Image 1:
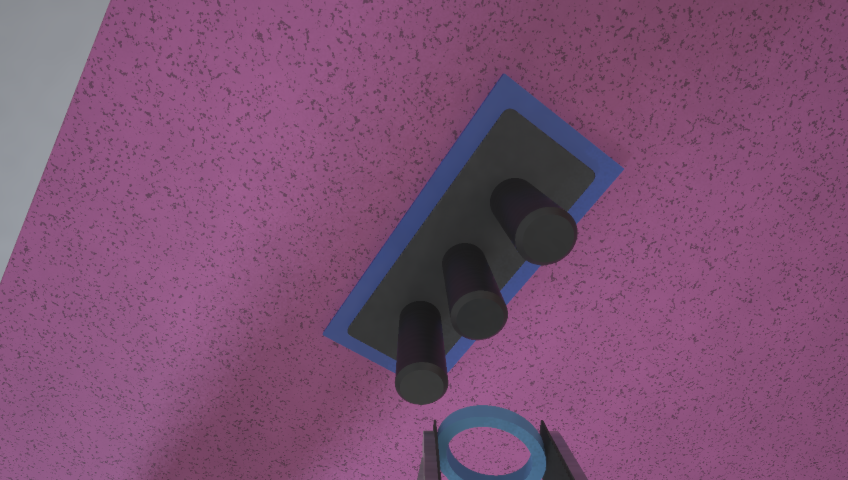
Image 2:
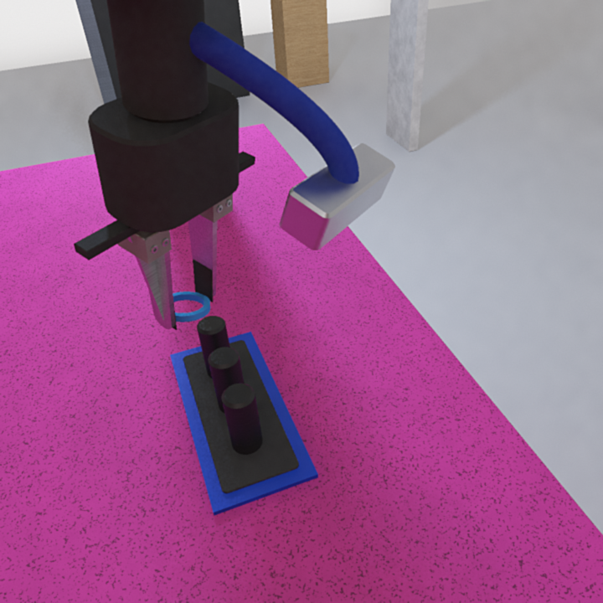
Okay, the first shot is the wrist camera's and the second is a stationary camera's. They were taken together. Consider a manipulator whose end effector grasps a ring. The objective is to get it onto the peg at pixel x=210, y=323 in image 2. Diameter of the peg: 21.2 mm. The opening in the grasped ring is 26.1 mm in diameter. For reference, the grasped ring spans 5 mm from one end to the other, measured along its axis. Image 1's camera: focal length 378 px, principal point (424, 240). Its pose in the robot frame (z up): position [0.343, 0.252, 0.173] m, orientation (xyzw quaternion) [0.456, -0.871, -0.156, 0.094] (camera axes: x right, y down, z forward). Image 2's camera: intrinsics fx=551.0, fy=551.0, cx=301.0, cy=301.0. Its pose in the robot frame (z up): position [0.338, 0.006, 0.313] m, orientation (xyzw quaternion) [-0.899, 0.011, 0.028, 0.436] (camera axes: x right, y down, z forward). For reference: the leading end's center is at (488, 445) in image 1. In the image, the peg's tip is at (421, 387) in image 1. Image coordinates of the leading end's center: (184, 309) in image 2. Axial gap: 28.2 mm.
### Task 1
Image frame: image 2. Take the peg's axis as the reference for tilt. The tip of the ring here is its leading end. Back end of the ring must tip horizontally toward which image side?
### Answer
Left

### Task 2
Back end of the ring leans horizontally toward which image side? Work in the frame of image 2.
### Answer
Right

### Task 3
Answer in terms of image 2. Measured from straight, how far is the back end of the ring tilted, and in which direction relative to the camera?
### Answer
8°, away from the camera

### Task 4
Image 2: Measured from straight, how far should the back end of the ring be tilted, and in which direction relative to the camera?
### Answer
8°, toward the camera

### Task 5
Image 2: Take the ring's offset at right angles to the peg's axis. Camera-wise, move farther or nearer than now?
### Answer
Farther

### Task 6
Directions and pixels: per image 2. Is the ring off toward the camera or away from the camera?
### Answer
toward the camera

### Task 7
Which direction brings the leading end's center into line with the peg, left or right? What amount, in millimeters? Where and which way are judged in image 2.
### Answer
right, 15 mm

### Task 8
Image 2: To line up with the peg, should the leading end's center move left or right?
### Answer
right
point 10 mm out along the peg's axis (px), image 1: (422, 407)
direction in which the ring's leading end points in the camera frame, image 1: [0.18, -0.36, 0.92]
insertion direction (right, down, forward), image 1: [-0.02, -0.36, 0.93]
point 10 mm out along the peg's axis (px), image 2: (208, 312)
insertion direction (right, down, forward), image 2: [0.06, 0.78, 0.62]
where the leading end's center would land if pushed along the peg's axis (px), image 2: (192, 340)
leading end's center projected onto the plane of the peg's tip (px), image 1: (475, 383)
